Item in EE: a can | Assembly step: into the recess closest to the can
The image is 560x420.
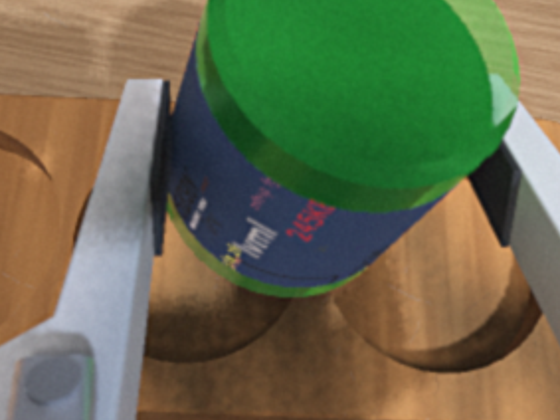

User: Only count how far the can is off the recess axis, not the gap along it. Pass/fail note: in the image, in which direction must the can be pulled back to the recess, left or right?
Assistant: Left

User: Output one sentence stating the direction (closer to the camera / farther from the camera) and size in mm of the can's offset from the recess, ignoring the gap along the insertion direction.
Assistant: The can is 1.0 mm closer to the camera.

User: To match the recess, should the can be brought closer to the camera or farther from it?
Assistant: Farther

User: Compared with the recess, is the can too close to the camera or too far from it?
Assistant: Too close

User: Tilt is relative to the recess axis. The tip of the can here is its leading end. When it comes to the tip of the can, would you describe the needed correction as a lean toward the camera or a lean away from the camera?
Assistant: Away

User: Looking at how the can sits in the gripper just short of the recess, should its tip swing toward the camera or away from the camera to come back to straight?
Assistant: Its tip should swing 4° away from the camera.

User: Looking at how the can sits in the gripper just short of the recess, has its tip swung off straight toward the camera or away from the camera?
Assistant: Its tip has swung 4° toward the camera.

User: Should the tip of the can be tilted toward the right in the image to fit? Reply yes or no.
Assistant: yes

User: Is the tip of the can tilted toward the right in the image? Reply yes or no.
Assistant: no

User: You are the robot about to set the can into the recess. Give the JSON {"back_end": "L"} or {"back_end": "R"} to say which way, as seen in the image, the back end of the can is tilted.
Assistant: {"back_end": "R"}
